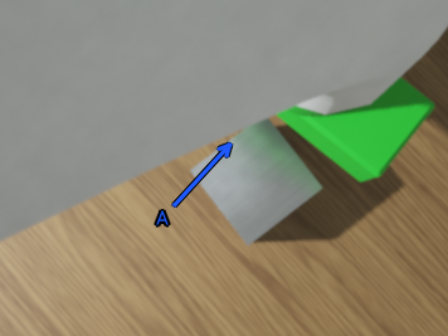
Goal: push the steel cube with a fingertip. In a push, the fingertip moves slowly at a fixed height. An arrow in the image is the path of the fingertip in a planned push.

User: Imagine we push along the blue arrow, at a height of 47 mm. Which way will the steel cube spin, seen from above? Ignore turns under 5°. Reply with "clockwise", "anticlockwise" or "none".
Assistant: clockwise
